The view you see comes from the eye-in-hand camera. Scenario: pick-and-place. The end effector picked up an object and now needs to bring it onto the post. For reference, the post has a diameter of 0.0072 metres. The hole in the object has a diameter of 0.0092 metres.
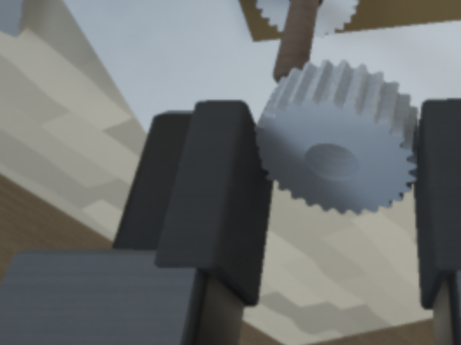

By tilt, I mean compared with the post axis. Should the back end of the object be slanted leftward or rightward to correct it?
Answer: It should be slanted rightward.
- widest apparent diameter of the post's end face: 22 px
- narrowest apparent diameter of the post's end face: 16 px
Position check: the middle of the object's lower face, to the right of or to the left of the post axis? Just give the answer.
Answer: right
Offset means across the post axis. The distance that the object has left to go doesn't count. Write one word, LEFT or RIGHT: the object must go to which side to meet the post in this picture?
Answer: LEFT
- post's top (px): (288, 80)
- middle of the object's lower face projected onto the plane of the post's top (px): (347, 69)
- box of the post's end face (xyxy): [278, 71, 299, 88]
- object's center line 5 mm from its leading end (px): (338, 141)
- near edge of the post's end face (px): (289, 72)
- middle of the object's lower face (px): (344, 121)
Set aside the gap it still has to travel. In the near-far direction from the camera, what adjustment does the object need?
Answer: Move it farther from the camera.
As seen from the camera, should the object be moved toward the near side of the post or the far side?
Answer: far
